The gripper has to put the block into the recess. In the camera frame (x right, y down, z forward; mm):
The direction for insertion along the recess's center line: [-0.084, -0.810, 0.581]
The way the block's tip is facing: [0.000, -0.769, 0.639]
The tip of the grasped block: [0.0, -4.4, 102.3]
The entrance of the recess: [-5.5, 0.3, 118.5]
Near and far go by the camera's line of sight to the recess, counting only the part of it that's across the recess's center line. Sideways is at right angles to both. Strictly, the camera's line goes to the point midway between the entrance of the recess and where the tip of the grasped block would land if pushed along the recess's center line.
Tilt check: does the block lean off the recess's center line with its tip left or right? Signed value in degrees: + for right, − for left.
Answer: 5
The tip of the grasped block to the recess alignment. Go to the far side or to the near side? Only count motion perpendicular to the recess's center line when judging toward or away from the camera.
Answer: far side
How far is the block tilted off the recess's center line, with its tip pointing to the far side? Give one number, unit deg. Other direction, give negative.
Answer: 4
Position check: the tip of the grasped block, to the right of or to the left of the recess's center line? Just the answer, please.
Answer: right
